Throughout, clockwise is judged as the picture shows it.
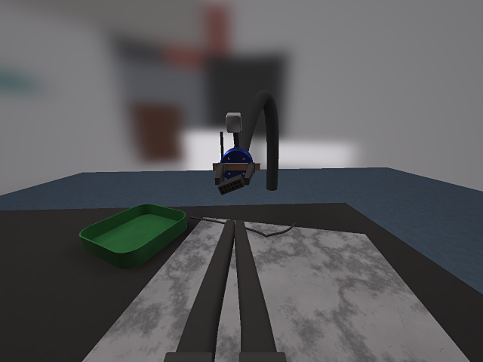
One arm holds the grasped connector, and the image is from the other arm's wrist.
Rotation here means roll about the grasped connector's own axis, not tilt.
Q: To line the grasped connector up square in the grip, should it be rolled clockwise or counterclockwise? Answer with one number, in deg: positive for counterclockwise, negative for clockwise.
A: -23
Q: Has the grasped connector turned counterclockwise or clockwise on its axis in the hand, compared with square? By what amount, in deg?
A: counterclockwise, 23°
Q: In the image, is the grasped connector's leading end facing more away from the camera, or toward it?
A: toward
